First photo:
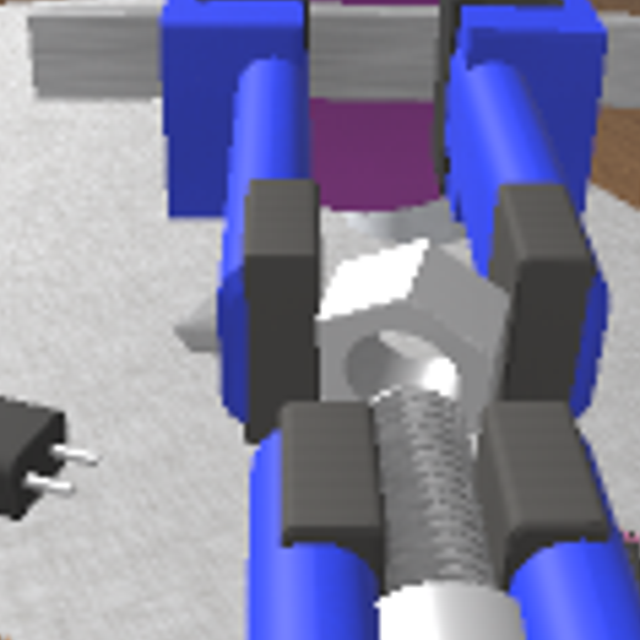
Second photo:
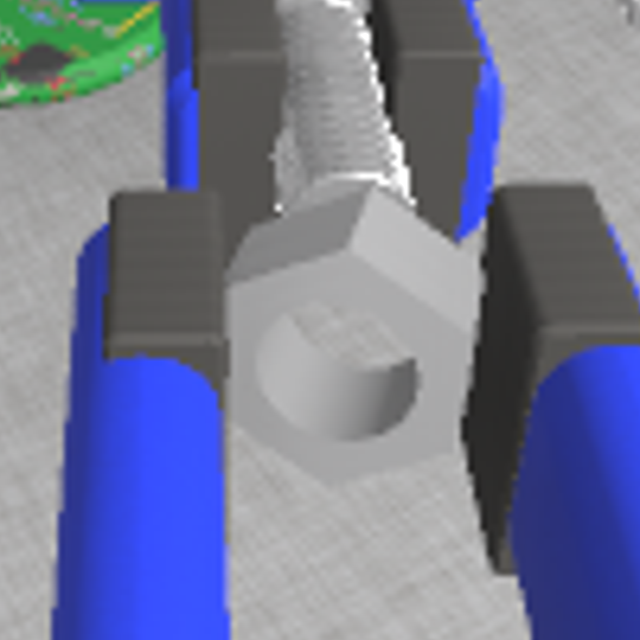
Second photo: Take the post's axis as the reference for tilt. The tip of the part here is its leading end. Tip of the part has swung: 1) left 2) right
2
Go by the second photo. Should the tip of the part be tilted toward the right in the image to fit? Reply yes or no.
no
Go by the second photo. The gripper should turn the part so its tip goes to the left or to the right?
So the tip goes to the left.
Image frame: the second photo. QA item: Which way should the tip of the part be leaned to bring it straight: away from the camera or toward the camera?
The tip should be leaned 13.6° toward the camera.
